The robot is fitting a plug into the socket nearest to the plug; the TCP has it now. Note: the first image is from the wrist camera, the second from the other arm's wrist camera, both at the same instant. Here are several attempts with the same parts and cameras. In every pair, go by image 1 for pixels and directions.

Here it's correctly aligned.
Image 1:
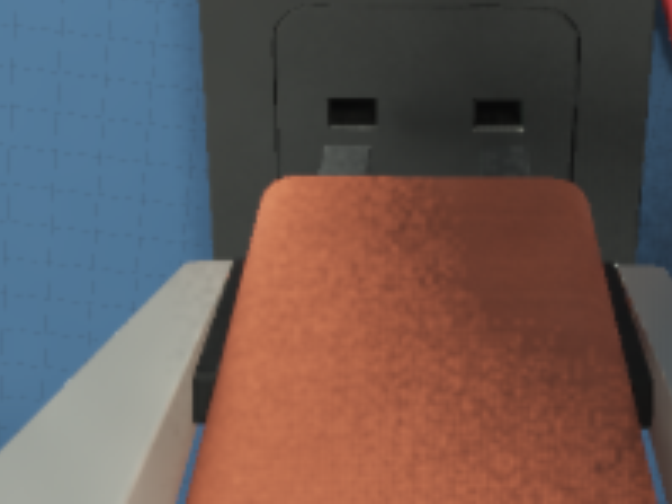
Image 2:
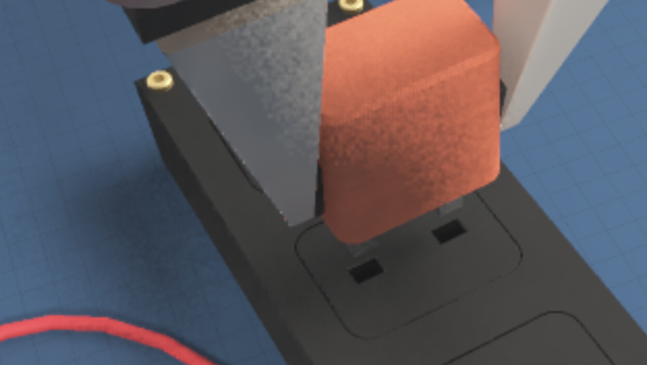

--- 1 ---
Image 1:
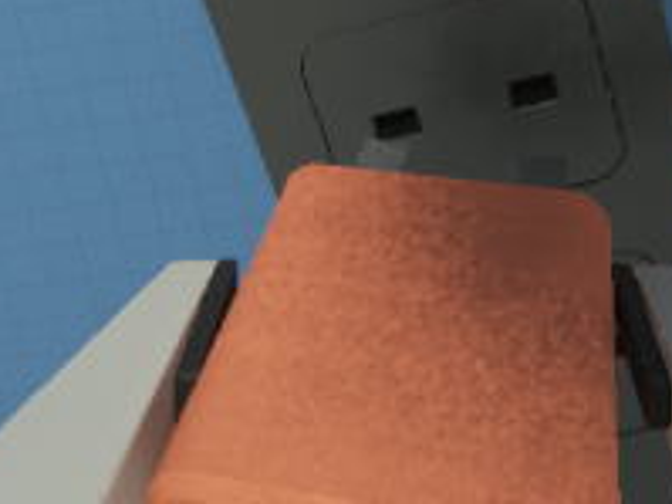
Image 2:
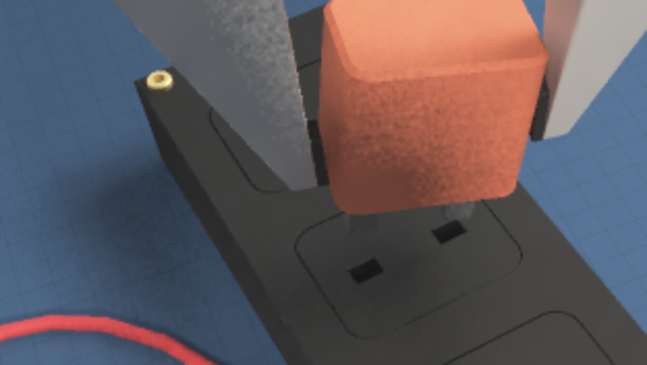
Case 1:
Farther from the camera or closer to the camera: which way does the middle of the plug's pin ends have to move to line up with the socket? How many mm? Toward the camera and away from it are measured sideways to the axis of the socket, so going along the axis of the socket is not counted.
farther, 2 mm
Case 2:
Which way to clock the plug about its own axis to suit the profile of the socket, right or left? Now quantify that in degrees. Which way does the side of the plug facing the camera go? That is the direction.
left, 13°
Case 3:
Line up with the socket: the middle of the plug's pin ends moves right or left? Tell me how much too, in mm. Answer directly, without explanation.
0 mm
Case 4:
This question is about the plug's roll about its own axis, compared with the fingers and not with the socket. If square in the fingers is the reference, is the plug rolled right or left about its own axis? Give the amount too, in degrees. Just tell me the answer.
left, 3°

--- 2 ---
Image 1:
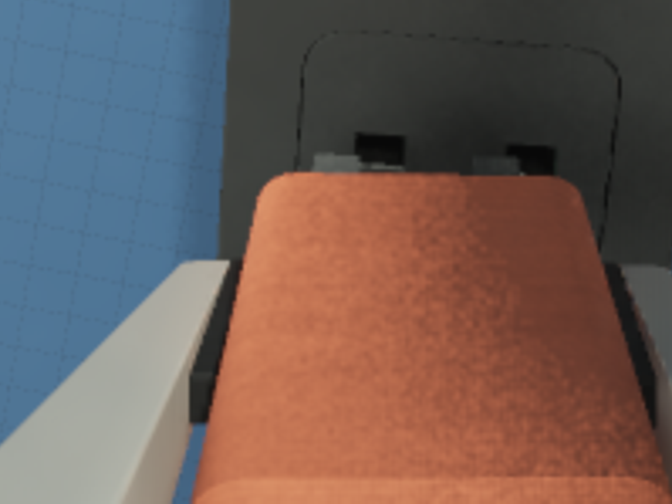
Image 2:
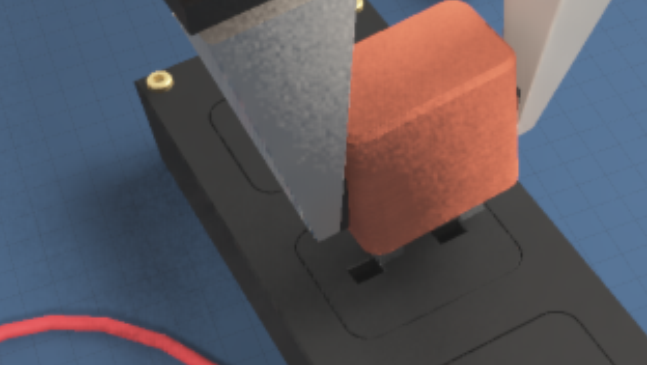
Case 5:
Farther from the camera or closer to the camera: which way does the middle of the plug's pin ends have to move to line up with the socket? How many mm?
farther, 1 mm
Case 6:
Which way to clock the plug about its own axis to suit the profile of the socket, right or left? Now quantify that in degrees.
right, 2°
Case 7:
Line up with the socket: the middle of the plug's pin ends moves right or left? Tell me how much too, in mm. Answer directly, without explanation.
right, 6 mm
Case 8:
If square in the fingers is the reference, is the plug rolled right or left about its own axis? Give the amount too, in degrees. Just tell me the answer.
right, 2°

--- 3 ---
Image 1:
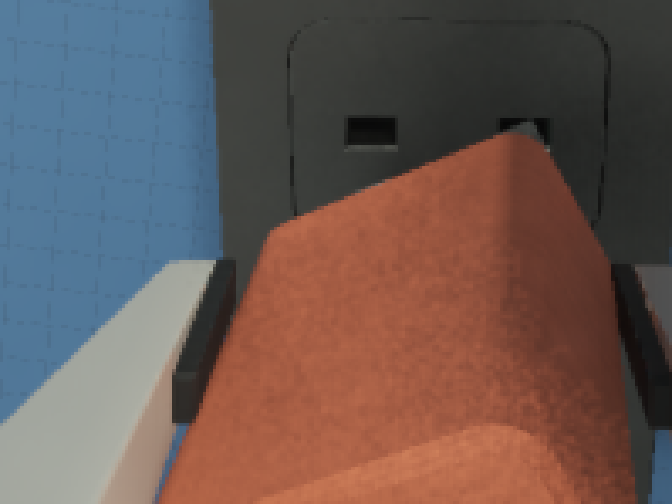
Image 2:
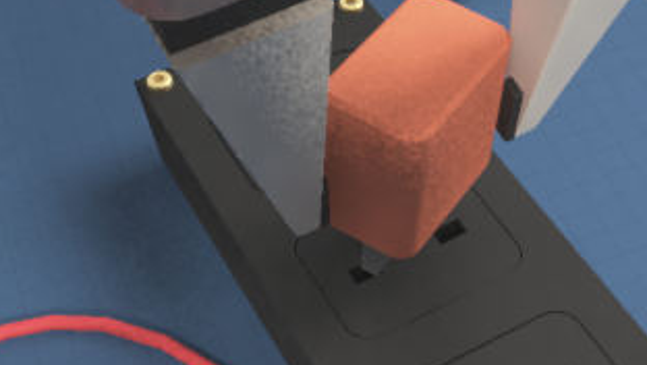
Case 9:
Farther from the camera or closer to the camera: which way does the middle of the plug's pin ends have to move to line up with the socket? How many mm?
closer, 3 mm
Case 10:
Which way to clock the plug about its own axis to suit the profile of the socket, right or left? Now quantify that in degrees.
right, 30°
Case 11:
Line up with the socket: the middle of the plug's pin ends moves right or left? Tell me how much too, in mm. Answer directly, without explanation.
0 mm
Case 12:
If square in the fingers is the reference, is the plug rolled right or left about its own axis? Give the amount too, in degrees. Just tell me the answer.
left, 29°

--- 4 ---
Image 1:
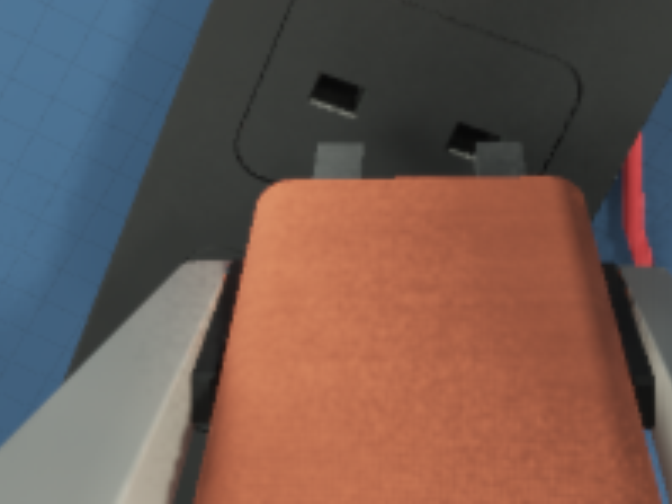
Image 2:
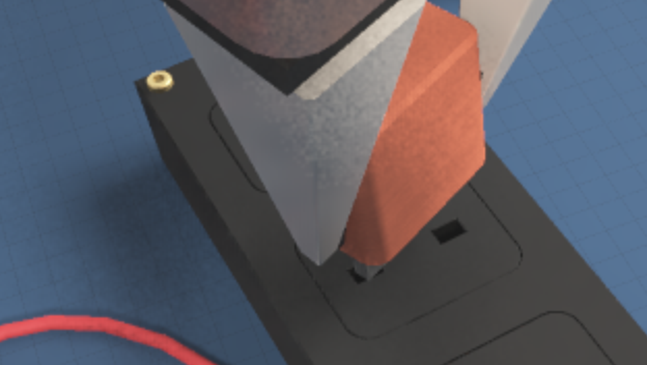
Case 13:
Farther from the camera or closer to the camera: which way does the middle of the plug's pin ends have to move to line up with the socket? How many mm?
farther, 1 mm
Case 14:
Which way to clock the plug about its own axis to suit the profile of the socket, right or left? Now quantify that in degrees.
right, 22°
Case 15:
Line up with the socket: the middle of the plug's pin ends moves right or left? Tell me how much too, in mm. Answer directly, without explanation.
left, 2 mm
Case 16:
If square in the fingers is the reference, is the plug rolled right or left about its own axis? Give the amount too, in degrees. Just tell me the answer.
0°
